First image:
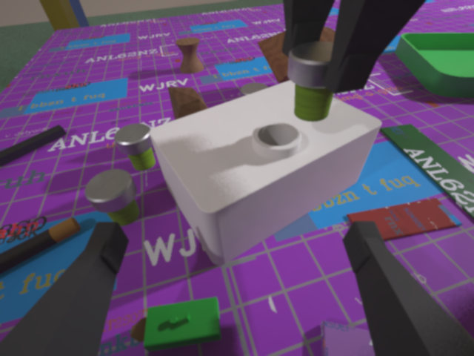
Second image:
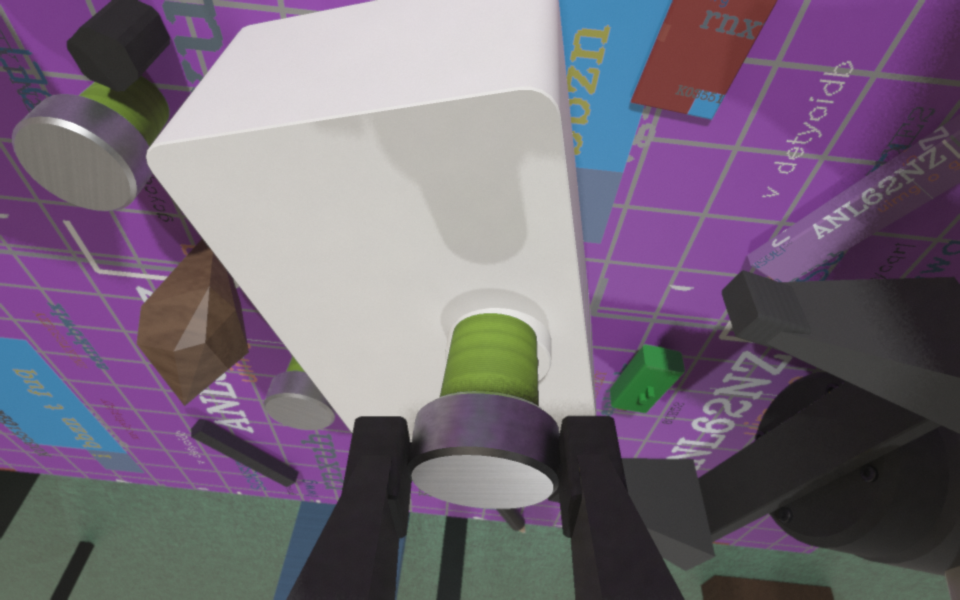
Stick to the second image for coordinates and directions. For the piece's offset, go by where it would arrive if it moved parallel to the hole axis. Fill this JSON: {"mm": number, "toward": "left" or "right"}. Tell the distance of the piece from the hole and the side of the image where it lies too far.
{"mm": 1.1, "toward": "left"}
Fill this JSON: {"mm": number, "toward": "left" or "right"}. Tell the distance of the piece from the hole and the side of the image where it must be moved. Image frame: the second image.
{"mm": 1.1, "toward": "right"}
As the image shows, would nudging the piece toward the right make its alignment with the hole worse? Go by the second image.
No
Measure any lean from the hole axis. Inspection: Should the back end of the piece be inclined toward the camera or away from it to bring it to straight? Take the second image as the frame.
The back end should be inclined 3° toward the camera.
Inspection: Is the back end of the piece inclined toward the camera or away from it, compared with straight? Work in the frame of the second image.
The back end is inclined 3° away from the camera.
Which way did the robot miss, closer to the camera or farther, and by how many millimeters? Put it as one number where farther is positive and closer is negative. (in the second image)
-19.9 mm
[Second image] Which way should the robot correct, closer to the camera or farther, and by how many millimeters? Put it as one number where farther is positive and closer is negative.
+19.9 mm
